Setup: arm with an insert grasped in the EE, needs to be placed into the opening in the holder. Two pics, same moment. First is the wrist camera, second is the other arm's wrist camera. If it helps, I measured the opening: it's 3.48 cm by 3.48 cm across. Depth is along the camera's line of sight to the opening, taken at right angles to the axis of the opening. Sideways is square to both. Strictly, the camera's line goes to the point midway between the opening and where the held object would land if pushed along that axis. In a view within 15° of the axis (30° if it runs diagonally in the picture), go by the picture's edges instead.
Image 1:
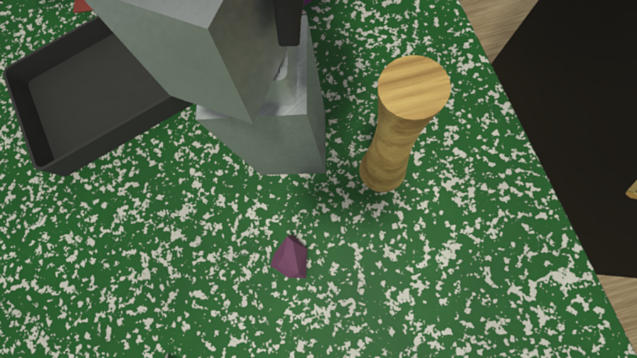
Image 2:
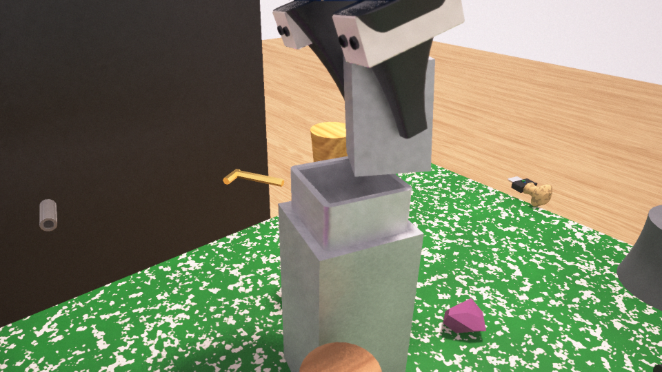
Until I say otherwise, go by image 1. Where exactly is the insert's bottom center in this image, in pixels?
(229, 71)

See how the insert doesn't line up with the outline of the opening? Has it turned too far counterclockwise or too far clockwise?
clockwise

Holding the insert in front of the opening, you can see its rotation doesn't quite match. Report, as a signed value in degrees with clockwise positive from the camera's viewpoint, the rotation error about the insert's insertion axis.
+20 degrees

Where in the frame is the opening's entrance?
(236, 35)

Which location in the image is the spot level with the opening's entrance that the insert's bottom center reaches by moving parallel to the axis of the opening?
(234, 78)

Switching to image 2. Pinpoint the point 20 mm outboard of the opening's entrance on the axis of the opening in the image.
(350, 136)

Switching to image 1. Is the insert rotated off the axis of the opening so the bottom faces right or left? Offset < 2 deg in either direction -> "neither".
Left

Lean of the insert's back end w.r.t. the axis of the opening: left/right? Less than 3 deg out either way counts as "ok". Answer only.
Right

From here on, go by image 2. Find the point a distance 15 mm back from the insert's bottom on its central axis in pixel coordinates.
(385, 129)

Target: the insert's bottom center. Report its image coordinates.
(385, 161)

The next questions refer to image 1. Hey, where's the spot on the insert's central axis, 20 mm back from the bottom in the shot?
(212, 34)

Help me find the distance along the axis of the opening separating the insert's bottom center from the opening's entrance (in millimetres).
4.6

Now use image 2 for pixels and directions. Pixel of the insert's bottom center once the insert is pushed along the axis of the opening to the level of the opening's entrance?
(385, 169)

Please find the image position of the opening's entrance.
(349, 177)

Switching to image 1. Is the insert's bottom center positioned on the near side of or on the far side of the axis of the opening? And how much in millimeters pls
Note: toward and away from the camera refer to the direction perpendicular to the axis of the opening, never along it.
16.9 mm to the near side

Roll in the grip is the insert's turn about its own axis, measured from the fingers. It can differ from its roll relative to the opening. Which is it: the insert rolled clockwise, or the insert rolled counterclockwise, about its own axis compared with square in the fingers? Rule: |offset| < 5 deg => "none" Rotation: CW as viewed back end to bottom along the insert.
Clockwise

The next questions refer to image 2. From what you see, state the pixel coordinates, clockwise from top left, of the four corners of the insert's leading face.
(346, 152), (412, 147), (430, 171), (354, 176)

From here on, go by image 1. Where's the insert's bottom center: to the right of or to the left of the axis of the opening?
Left

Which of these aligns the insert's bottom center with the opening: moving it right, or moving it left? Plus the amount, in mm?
9.3 mm right
